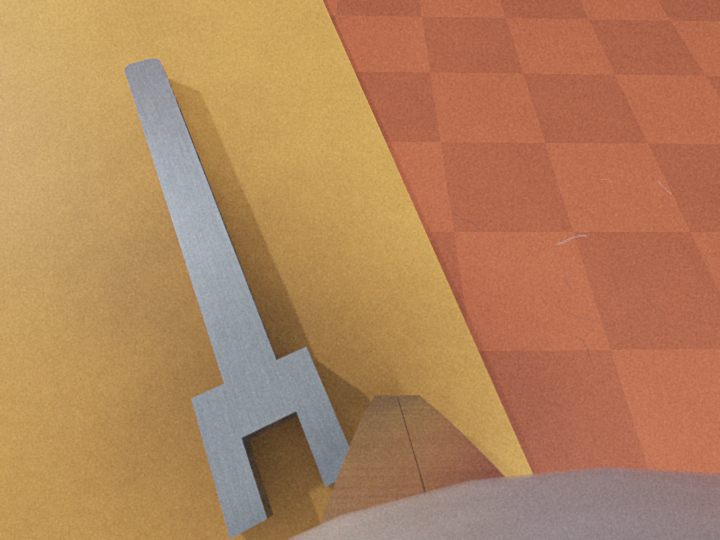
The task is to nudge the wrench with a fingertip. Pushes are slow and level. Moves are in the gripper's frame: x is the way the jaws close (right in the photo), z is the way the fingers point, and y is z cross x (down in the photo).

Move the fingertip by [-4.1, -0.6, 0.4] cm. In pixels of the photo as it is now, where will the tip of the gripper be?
[256, 384]

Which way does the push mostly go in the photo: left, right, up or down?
left

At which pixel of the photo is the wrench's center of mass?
[208, 246]

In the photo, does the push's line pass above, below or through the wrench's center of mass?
Below it

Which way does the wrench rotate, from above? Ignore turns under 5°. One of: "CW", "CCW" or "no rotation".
CW
